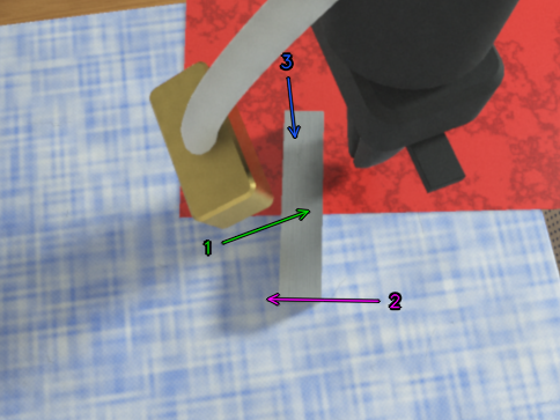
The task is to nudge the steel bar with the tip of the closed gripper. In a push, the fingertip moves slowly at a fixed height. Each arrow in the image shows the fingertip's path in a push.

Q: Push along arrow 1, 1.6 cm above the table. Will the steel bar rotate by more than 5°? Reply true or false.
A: true
